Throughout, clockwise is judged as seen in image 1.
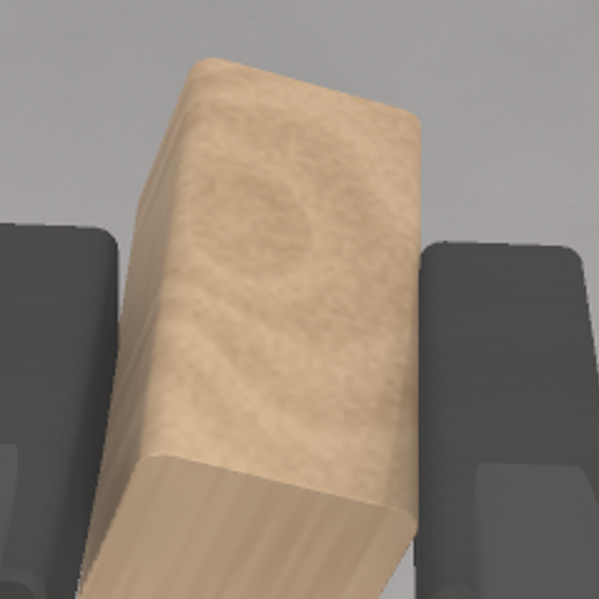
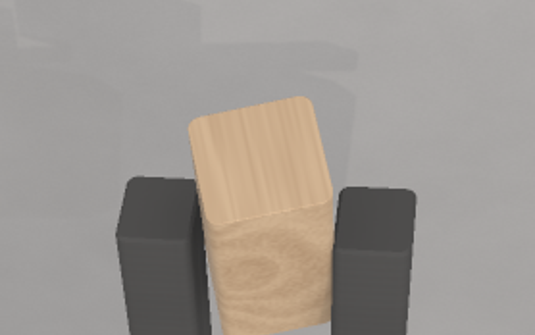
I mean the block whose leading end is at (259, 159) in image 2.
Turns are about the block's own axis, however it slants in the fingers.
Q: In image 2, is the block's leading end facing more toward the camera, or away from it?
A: Toward
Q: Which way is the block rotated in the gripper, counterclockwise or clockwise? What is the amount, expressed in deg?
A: 17° clockwise
